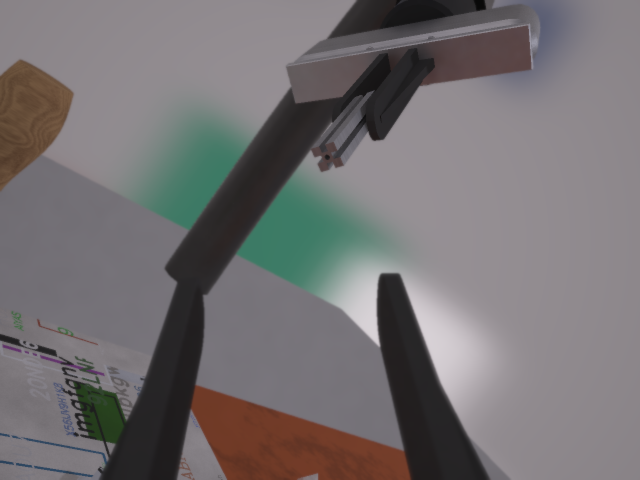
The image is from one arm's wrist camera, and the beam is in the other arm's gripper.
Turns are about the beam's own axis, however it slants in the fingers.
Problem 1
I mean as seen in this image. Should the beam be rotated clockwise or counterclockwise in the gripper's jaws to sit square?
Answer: Clockwise

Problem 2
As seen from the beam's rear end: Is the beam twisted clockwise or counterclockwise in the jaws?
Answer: Clockwise

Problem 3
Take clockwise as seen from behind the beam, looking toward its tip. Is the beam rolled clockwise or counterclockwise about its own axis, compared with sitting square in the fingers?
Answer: Clockwise

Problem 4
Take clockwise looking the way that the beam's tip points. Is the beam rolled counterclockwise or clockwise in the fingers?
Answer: Clockwise
